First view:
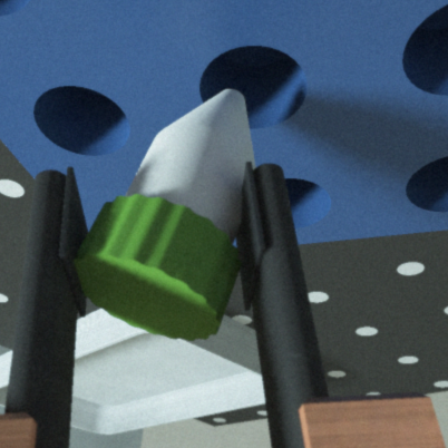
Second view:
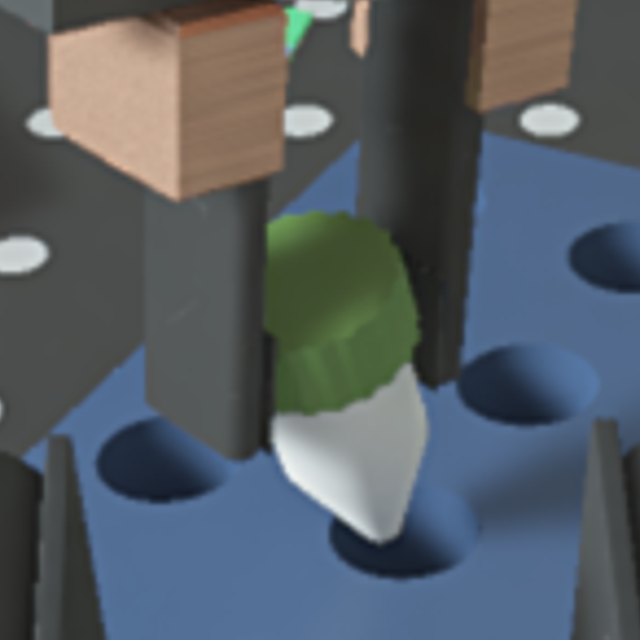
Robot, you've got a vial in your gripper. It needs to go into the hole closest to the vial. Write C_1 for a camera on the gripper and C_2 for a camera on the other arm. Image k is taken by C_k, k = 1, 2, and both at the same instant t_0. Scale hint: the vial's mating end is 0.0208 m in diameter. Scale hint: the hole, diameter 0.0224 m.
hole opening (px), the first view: (252, 90)
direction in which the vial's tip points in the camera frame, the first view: [0.33, -0.79, 0.51]
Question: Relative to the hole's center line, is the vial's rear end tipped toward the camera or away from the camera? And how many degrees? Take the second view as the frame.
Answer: toward, 10°
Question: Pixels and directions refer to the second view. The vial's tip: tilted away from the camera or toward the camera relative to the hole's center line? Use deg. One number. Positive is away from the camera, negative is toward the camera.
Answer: 10
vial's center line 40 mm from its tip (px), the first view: (163, 256)
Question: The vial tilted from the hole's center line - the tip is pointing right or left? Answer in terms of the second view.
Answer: right
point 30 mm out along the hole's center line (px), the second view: (396, 359)
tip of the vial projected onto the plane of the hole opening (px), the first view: (233, 89)
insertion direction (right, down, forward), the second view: [0.02, 0.72, 0.69]
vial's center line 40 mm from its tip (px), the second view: (317, 329)
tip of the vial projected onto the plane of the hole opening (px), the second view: (383, 543)
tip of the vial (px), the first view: (232, 99)
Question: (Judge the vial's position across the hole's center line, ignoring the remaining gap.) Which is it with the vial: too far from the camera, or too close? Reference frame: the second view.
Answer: Too close to the camera, 2.6 mm.
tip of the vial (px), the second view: (383, 526)
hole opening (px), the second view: (404, 530)
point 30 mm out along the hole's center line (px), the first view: (247, 204)
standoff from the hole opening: 3.0 mm
